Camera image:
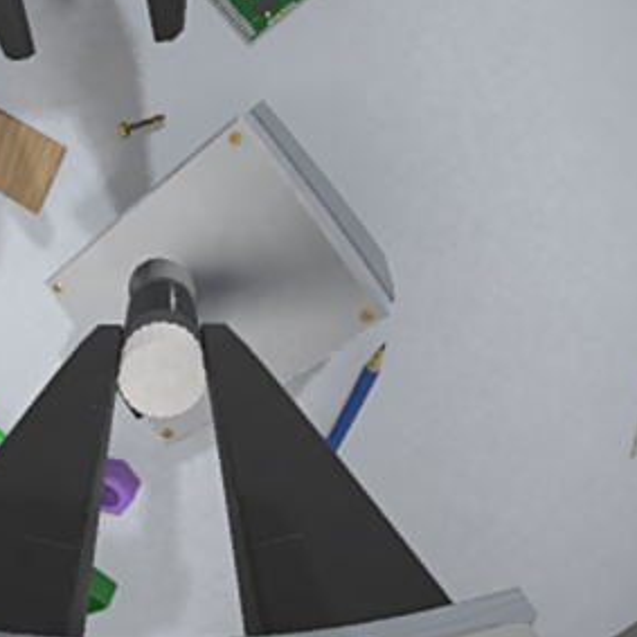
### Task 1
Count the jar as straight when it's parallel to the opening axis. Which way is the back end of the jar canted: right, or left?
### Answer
It's canted right.
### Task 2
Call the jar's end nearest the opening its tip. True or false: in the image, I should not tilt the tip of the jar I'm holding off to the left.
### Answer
True
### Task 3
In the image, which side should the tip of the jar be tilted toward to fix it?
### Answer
Right
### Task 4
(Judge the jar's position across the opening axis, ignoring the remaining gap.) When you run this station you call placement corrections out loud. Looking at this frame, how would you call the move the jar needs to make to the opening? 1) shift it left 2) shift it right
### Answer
1
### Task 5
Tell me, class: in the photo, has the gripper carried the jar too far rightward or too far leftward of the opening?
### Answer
It has carried it too far rightward.
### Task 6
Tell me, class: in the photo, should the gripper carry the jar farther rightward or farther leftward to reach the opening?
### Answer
It should carry it farther leftward.
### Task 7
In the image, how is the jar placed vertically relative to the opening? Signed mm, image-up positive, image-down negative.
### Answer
-3.0 mm
